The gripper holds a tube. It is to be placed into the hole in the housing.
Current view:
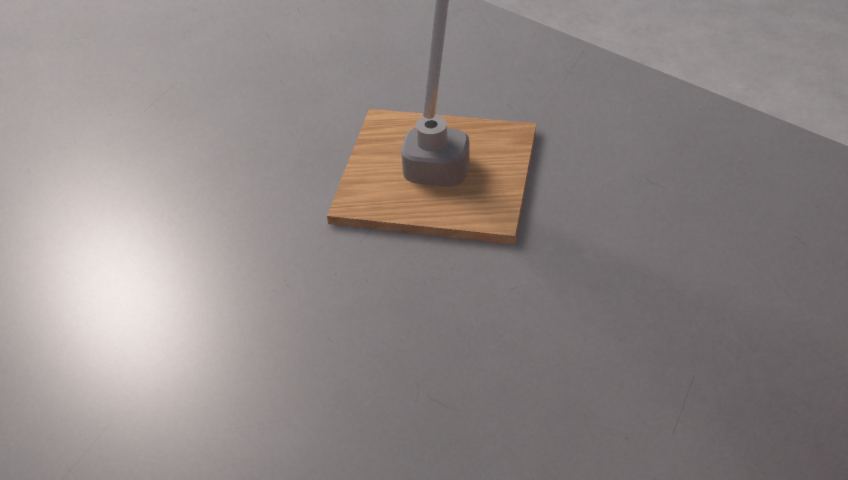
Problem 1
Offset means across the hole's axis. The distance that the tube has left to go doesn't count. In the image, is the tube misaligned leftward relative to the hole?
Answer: Yes

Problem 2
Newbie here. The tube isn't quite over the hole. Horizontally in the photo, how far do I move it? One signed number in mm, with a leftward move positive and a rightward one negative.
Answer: -1.0 mm

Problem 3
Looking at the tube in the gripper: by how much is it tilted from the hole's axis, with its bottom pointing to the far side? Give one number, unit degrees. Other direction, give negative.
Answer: 5

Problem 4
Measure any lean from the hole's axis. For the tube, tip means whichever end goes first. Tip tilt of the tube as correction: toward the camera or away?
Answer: As correction, the tip should be tilted 5° toward the camera.

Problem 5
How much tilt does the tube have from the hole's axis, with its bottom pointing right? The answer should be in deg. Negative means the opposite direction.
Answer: -7

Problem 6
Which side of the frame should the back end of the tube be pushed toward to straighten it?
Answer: Left
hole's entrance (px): (431, 124)
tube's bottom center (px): (429, 114)
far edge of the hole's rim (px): (431, 120)
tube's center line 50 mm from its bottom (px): (437, 41)
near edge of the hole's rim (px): (431, 128)
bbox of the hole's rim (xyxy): [424, 120, 437, 128]
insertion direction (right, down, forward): [0.04, 0.71, 0.70]
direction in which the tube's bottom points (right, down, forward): [-0.08, 0.65, 0.76]
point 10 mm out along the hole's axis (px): (430, 109)
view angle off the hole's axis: 52°
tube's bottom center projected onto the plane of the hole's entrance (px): (429, 126)
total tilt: 9°
